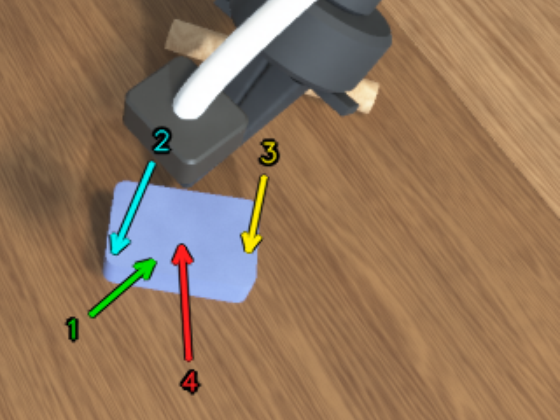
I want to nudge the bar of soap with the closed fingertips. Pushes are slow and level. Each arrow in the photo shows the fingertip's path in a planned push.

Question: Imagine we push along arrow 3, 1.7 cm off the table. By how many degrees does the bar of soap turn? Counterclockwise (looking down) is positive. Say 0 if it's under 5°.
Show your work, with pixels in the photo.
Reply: The push goes from (264, 177) to (248, 249).
In the photo, it goes mostly down.
The center of mass is at (180, 241). Projected to the push's height, it's at (181, 237).
The push's line passes right of the center of mass.
Pushing down, right of the center of mass, turns it clockwise.
Answer: -21
